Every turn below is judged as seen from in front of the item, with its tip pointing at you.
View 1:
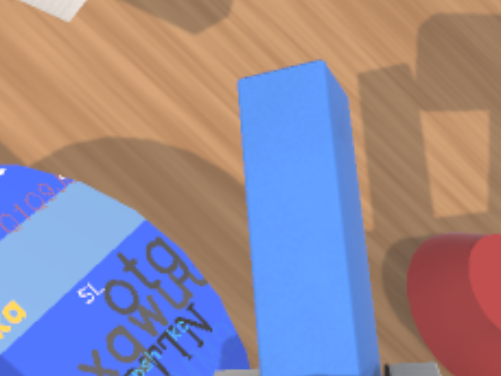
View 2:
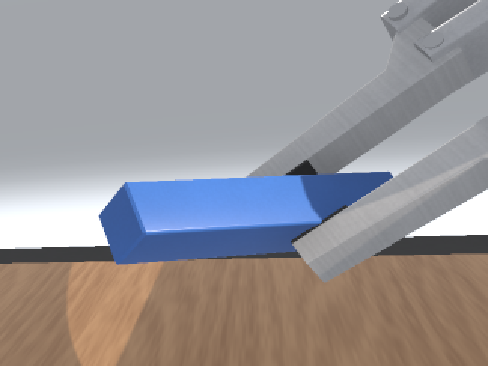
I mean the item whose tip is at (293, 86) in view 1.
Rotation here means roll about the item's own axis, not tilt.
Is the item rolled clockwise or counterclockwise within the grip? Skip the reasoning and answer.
clockwise

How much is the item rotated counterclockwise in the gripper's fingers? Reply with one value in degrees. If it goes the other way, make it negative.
-16
